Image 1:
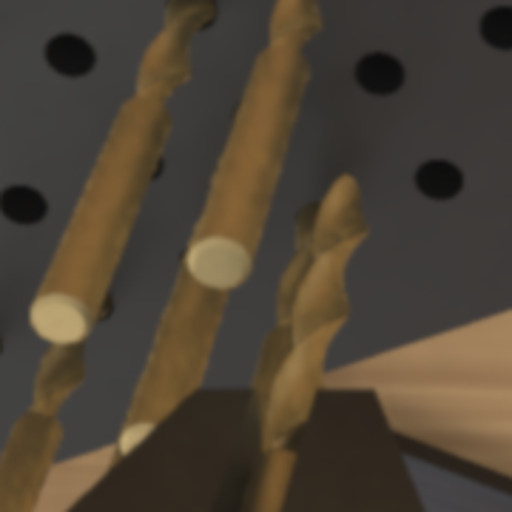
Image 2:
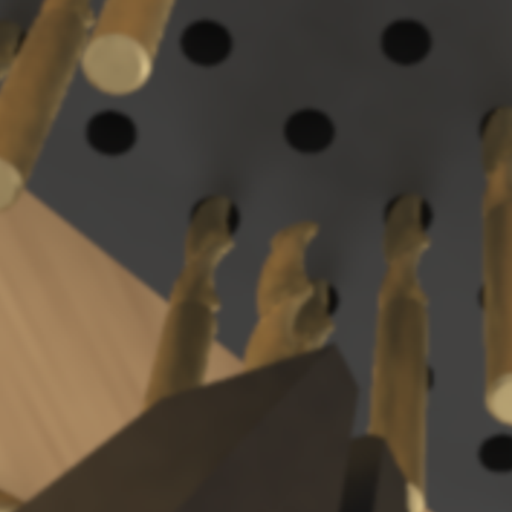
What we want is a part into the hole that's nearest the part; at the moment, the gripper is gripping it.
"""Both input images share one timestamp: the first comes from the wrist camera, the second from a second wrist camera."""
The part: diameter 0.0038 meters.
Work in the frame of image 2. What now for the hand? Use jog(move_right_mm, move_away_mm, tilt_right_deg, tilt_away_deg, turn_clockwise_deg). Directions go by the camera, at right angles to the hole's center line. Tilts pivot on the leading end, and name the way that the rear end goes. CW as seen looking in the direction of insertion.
jog(-0.1, -0.1, 0, 0, 0)
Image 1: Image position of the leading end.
(349, 196)
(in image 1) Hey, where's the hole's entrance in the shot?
(379, 74)
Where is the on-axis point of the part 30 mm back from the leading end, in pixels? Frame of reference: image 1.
(281, 479)
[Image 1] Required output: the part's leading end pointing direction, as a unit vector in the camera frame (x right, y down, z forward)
[0.00, -0.48, 0.88]
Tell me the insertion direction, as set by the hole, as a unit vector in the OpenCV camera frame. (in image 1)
[0.00, -0.48, 0.88]
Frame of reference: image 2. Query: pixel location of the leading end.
(294, 235)
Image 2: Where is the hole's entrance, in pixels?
(309, 131)
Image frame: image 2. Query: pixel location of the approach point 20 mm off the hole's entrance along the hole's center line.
(290, 252)
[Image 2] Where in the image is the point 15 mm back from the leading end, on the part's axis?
(276, 344)
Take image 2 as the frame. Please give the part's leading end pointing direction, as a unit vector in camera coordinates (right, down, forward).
[-0.09, -0.36, 0.93]
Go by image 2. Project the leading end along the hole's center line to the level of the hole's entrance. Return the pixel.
(310, 132)
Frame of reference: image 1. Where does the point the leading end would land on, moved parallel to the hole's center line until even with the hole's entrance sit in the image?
(378, 74)
